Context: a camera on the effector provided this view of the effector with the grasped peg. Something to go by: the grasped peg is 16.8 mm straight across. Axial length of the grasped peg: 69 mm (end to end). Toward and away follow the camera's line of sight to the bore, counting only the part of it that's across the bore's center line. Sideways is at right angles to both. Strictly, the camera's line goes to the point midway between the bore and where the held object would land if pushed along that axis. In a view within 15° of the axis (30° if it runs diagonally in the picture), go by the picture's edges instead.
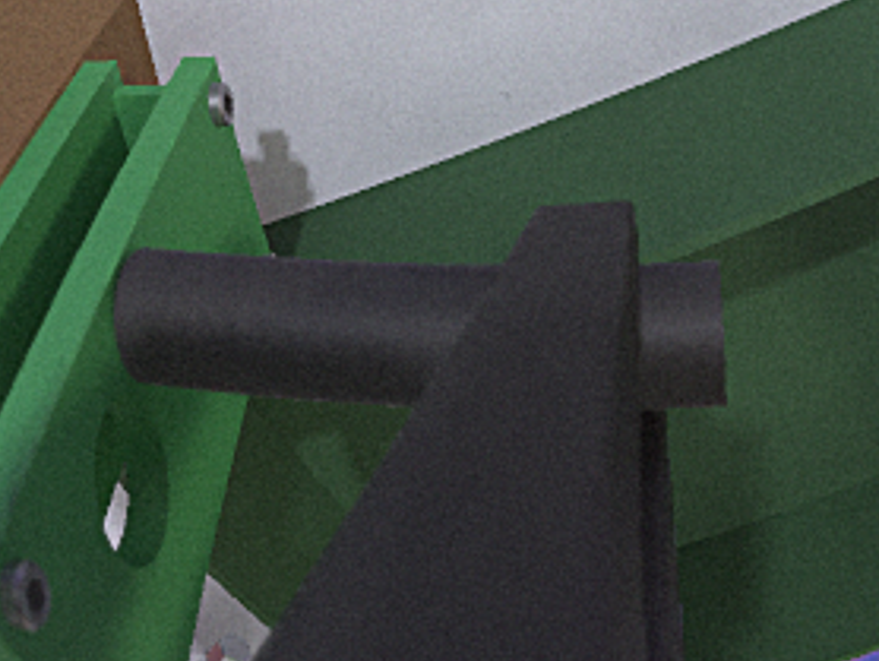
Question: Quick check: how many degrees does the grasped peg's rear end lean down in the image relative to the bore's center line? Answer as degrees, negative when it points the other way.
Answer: 5.3

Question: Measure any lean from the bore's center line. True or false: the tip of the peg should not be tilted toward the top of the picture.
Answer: True

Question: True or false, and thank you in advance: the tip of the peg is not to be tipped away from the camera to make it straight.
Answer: True

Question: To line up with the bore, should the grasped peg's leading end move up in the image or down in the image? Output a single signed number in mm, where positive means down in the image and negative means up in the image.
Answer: 20

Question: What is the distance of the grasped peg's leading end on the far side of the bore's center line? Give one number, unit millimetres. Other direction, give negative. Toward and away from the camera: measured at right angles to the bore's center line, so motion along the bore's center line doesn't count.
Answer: 4

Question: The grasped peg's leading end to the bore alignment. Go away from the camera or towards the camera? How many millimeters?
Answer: 4 mm towards
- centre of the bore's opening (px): (134, 480)
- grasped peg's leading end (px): (145, 315)
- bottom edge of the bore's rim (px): (143, 566)
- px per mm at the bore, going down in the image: 8.4
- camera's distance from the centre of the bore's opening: 14.5 cm
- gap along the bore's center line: 1 mm
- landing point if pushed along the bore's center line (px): (138, 315)
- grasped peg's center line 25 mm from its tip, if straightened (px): (341, 312)
